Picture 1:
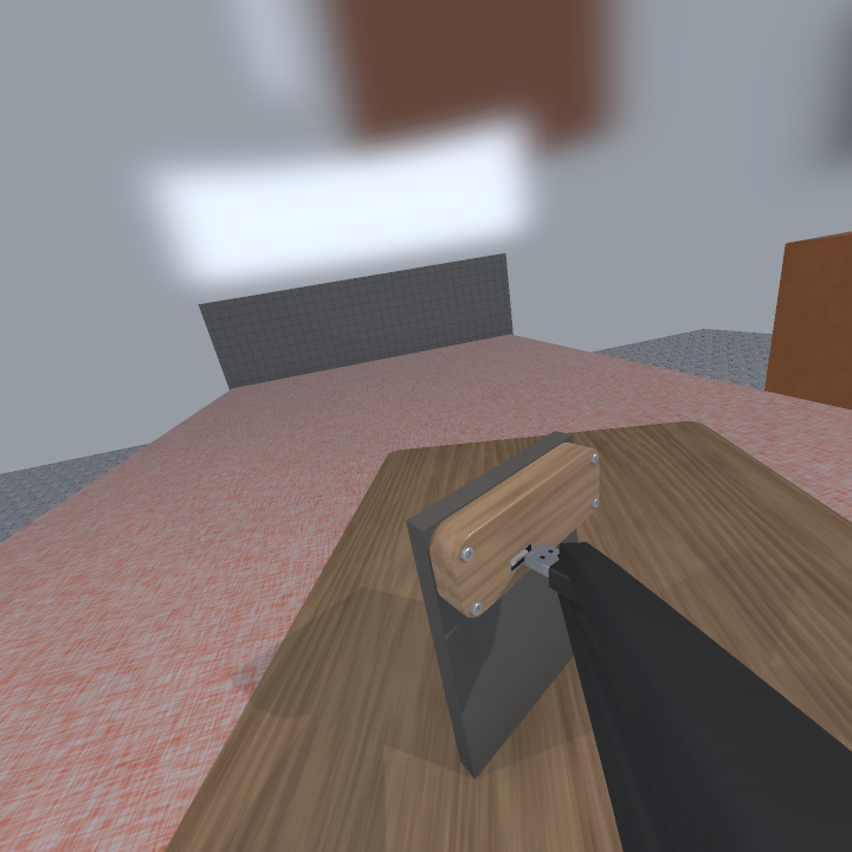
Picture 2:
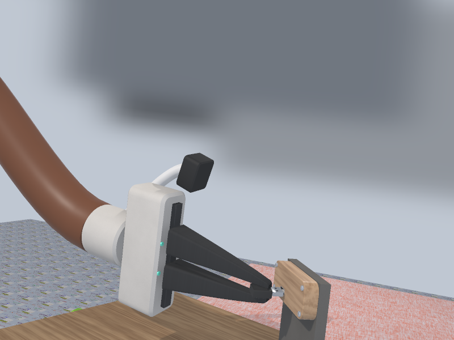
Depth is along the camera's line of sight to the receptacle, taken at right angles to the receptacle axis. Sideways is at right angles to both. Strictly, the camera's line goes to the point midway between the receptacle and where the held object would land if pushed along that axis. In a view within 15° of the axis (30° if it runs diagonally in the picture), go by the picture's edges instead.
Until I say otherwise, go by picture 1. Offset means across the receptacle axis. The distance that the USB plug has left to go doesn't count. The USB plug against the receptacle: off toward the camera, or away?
away
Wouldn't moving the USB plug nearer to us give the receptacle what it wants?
Yes
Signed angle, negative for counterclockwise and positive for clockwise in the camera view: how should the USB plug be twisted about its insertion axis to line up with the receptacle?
-8°
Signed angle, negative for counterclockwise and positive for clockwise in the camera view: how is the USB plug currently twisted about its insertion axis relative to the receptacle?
8°
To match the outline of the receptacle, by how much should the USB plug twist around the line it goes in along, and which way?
Anticlockwise, 8°.
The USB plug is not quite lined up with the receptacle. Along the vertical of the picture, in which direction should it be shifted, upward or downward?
Downward
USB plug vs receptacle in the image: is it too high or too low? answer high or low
high
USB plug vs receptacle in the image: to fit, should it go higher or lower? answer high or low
low
